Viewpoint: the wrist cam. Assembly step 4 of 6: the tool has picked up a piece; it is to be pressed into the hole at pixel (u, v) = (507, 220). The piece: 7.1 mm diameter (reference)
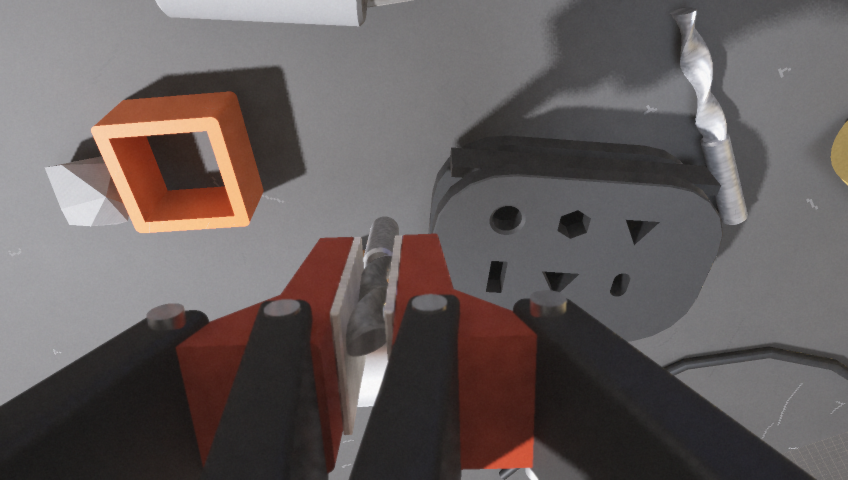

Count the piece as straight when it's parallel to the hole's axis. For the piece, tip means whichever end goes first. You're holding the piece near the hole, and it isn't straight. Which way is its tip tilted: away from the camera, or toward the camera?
away
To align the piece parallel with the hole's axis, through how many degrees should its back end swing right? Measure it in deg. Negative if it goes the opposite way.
-3
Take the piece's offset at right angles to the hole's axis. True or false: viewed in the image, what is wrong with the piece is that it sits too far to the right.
False
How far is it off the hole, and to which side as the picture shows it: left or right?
30.9 mm to the left
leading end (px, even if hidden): (385, 229)
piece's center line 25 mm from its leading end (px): (380, 259)
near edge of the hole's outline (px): (507, 207)
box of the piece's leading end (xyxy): [373, 218, 396, 240]
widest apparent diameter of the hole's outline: 30 px
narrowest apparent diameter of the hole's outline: 24 px
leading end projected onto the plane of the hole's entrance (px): (385, 220)
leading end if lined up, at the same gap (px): (509, 228)
